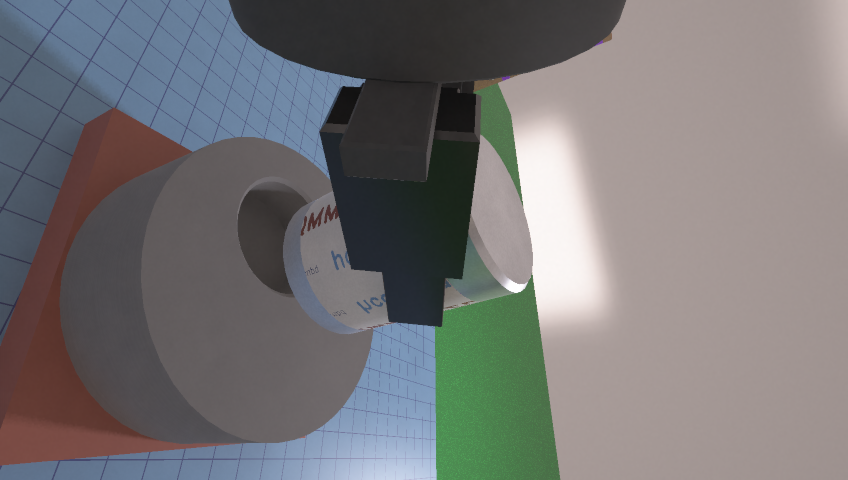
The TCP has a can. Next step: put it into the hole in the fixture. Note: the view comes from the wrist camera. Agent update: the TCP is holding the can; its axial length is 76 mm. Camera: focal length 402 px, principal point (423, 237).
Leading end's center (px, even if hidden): (336, 266)
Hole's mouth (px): (288, 236)
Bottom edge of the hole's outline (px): (303, 291)
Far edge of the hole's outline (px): (323, 229)
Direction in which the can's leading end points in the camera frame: [-0.82, 0.30, 0.49]
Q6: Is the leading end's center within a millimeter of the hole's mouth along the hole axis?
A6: No
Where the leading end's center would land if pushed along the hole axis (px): (268, 282)
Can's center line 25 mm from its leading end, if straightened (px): (386, 255)
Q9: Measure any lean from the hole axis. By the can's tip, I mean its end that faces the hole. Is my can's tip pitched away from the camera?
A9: Yes.
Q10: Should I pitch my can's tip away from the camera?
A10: No.
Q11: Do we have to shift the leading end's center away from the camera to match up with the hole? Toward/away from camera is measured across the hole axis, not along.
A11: Yes
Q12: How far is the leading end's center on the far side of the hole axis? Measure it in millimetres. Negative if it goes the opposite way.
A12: -20.9
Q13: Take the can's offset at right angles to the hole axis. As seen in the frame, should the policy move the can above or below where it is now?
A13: Above
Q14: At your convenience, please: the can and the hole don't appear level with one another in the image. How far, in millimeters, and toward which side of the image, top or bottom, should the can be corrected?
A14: Toward the top, 19.1 mm
